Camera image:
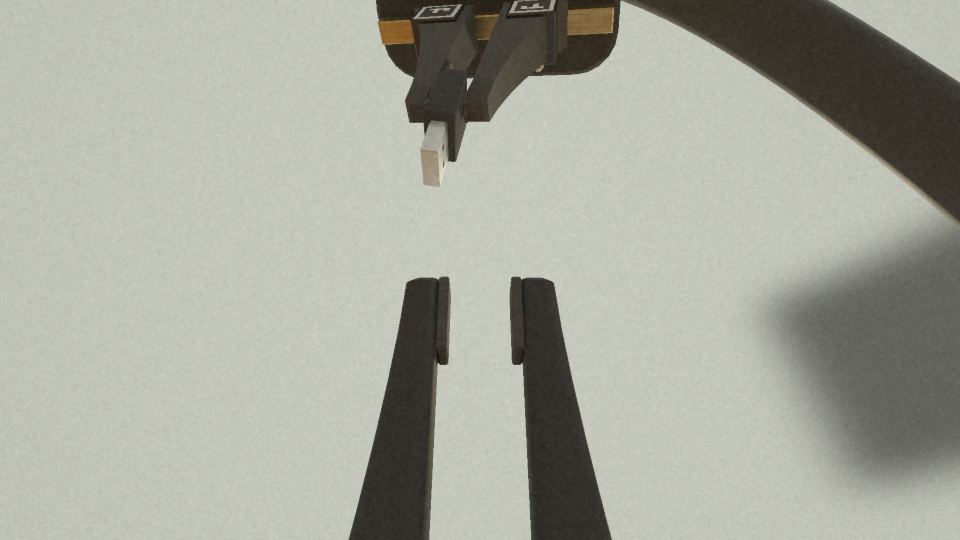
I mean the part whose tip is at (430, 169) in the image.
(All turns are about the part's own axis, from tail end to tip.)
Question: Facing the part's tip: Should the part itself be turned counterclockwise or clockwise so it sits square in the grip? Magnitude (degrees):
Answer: counterclockwise, 9°
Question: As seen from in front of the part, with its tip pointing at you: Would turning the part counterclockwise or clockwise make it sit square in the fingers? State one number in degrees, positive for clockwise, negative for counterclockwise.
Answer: -9
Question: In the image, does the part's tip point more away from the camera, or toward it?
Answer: toward
